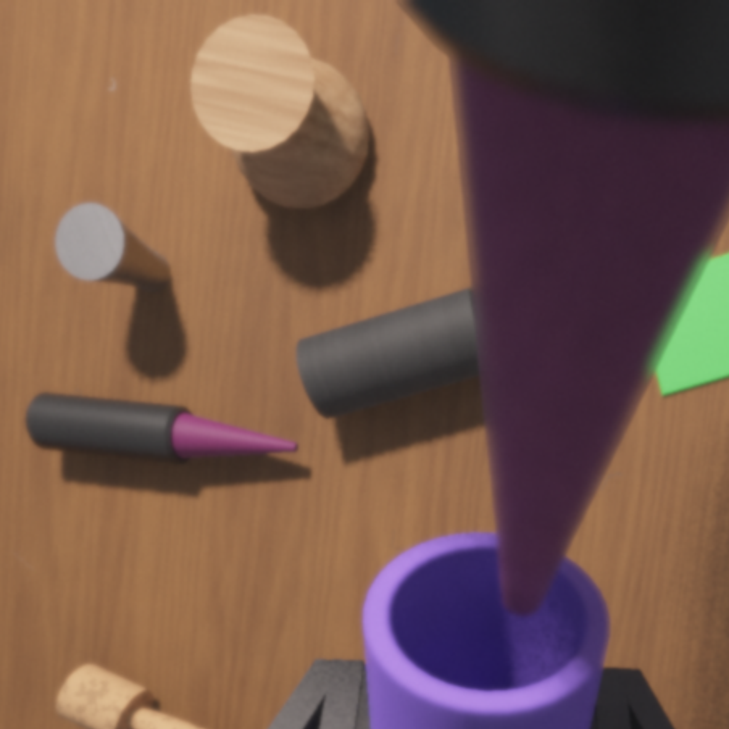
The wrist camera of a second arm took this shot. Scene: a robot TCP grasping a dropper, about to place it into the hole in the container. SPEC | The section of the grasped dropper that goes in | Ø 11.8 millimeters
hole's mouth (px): [488, 613]
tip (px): [522, 600]
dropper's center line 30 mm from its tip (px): [614, 81]
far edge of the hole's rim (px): [496, 546]
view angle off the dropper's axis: 37°
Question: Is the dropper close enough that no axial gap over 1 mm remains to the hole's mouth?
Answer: yes
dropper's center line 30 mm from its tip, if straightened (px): [585, 38]
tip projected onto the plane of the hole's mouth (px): [521, 609]
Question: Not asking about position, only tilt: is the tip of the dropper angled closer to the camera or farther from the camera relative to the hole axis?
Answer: farther
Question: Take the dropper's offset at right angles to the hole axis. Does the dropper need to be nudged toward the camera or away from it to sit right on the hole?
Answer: Toward it
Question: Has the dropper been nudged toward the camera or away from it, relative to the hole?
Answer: Away from it
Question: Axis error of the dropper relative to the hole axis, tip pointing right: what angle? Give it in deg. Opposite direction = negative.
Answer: -2
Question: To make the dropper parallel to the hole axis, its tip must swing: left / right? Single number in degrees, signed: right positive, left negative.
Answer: +2
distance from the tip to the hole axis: 2.1 mm
